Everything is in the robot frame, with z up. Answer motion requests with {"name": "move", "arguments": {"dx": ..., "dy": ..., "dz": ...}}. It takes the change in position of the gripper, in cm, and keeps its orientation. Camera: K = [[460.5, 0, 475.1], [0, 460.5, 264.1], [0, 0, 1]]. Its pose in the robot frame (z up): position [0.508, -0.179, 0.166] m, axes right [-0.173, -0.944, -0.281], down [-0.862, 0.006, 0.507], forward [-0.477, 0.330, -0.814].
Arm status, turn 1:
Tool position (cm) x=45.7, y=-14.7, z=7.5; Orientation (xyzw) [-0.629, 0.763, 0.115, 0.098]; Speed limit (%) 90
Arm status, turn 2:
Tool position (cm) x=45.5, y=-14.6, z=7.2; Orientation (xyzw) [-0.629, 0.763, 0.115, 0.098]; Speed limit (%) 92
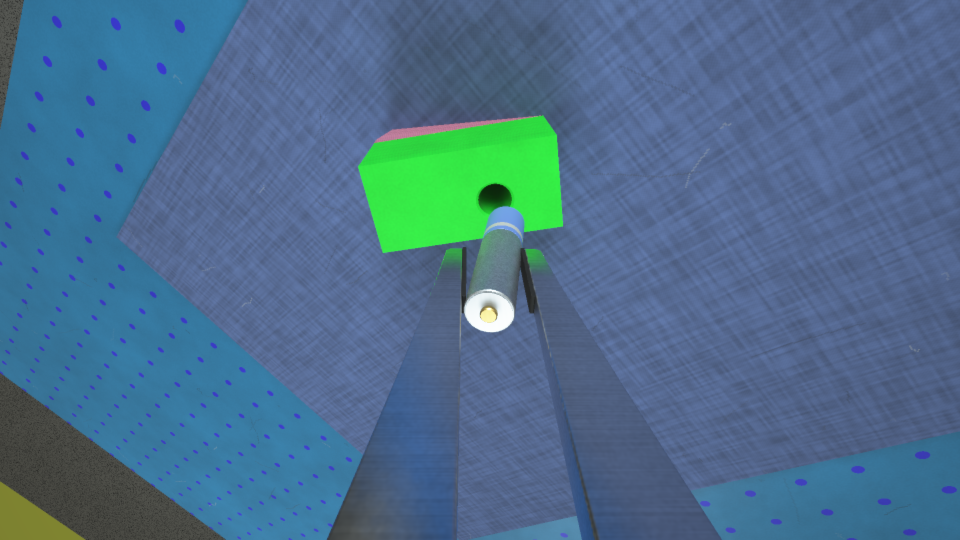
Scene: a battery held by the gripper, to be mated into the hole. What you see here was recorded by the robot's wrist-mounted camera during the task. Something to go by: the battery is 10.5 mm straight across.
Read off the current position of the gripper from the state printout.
x=45.5, y=-14.6, z=7.2
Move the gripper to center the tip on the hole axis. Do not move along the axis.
{"name": "move", "arguments": {"dx": 0.0, "dy": 0.2, "dz": 0.1}}
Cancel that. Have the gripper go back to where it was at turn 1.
{"name": "move", "arguments": {"dx": 0.2, "dy": -0.1, "dz": 0.3}}
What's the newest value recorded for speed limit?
92%
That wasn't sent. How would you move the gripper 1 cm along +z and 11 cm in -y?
{"name": "move", "arguments": {"dx": 0.0, "dy": -11.0, "dz": 1.0}}
